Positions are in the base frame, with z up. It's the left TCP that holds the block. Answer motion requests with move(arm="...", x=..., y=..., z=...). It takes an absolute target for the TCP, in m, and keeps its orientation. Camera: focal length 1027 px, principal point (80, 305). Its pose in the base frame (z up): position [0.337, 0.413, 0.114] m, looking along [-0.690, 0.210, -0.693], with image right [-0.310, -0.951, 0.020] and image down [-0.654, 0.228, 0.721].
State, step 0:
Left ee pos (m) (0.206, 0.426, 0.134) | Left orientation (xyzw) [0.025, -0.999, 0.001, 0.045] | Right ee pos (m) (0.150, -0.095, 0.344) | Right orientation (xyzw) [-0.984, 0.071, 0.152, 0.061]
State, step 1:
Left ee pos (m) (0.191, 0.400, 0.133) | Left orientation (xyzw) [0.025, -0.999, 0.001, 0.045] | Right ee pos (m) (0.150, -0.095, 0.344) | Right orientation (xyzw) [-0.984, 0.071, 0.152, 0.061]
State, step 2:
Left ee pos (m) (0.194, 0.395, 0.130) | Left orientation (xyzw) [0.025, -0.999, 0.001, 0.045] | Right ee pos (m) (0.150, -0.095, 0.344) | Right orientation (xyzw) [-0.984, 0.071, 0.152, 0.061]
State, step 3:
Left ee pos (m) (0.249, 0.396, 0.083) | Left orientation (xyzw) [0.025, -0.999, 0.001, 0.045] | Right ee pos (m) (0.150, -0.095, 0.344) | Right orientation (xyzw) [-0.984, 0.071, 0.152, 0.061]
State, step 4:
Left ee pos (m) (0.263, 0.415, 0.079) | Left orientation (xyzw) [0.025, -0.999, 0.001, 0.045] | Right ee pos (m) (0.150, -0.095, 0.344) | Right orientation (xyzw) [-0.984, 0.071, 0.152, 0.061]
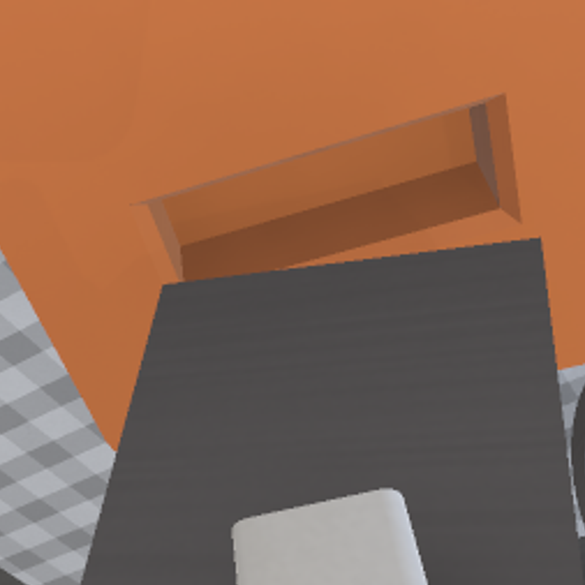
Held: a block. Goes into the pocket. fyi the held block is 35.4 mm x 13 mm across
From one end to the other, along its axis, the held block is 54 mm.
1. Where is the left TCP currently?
(0.263, 0.415, 0.079)
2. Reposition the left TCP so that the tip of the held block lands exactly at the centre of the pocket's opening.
move(arm="left", x=0.261, y=0.415, z=0.063)
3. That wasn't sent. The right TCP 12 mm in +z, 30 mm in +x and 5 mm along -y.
move(arm="right", x=0.180, y=-0.100, z=0.356)
